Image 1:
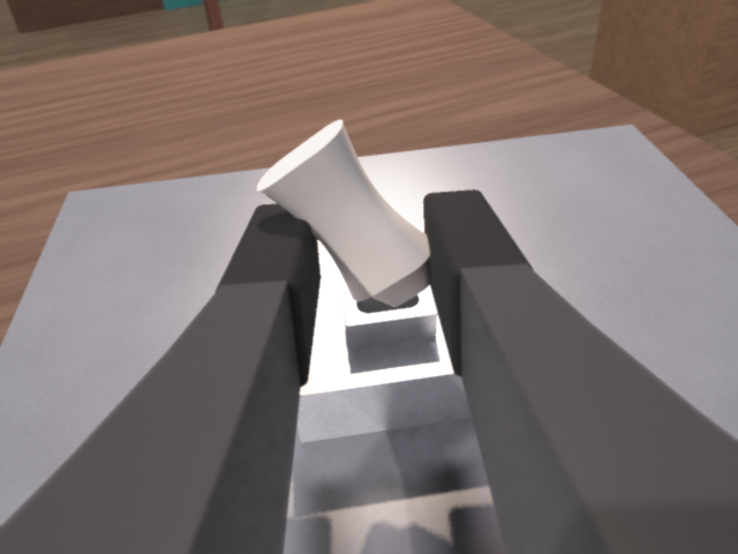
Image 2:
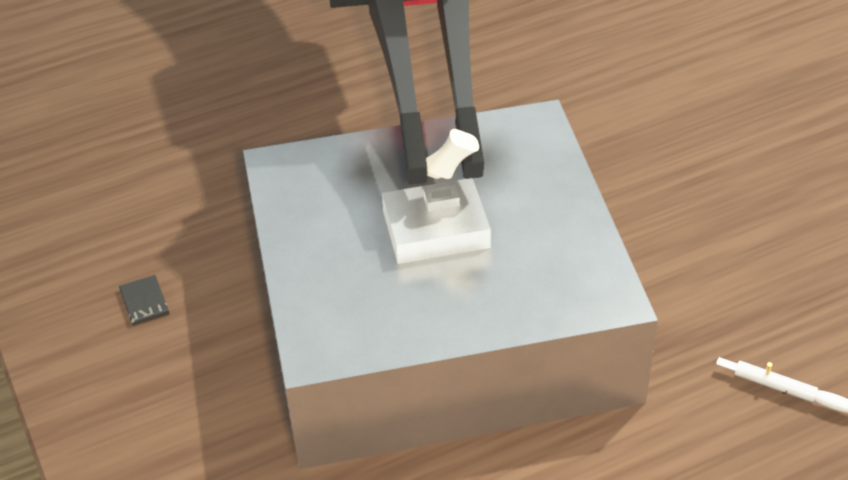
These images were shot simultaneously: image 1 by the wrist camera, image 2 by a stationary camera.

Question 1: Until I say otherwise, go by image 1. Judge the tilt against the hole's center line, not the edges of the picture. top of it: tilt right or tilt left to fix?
right

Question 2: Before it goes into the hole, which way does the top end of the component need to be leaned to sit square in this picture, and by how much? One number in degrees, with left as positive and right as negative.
-32.8°

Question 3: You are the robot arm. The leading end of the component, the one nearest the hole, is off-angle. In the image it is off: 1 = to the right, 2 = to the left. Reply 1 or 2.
1

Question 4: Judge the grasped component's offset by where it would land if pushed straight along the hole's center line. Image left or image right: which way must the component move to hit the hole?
Image left

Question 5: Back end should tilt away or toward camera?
toward

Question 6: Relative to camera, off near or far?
Near

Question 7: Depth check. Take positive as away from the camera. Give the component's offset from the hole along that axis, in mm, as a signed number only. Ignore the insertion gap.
-5.9

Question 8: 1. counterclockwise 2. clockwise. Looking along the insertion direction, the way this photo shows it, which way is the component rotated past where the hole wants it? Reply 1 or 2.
2

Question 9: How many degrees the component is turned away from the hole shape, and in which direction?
5.6° clockwise

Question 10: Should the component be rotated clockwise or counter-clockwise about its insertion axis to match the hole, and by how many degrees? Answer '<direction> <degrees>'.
counter-clockwise 5.6

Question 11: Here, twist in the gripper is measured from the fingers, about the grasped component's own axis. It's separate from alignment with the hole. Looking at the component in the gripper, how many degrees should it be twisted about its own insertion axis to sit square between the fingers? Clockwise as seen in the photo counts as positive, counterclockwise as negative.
-3.1°
